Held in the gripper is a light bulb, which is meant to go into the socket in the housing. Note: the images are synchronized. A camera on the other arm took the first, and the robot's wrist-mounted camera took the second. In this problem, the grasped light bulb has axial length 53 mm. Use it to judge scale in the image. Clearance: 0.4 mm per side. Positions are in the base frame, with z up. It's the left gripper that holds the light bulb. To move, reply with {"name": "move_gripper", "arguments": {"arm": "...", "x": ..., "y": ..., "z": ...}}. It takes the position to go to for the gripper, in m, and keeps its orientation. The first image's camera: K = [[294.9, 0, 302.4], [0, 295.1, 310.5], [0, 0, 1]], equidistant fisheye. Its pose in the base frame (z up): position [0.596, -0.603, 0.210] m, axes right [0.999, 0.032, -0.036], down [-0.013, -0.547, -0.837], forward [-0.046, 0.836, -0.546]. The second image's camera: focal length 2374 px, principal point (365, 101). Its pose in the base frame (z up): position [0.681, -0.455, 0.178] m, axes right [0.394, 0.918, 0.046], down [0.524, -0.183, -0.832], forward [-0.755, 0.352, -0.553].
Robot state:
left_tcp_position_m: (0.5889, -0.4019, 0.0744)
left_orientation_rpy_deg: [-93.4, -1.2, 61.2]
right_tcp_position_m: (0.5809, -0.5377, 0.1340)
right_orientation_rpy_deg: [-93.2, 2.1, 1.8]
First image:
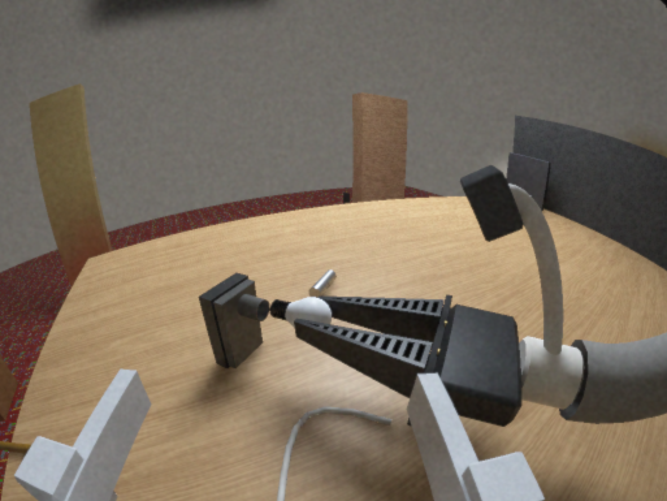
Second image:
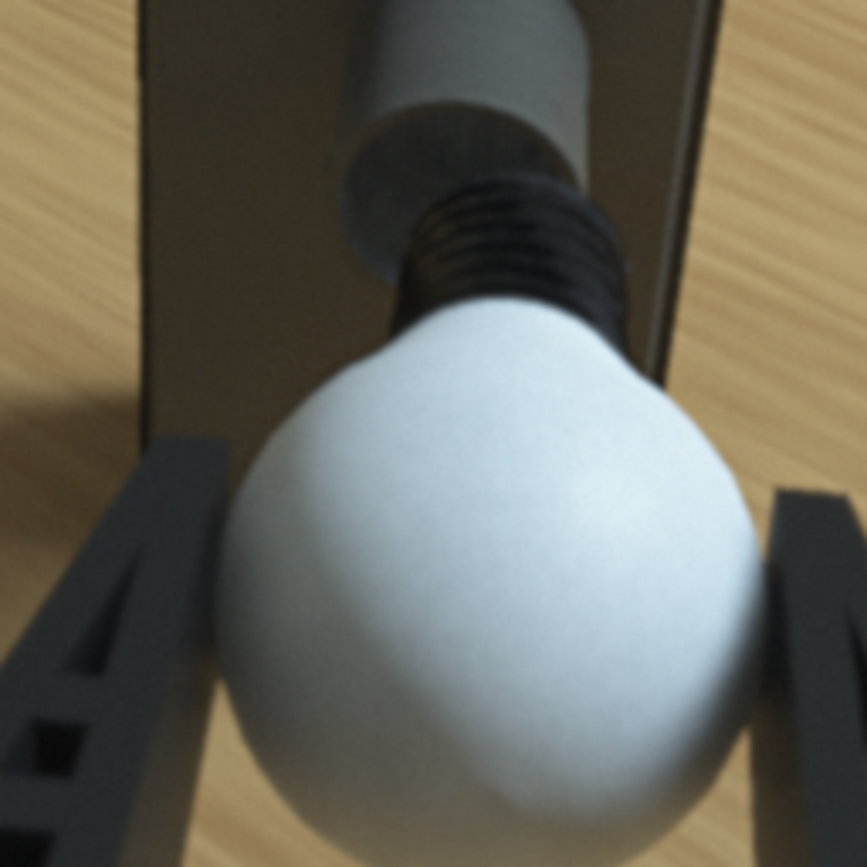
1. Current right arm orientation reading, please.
[-93.2, 2.1, 1.8]
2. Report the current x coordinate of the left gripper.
0.5889
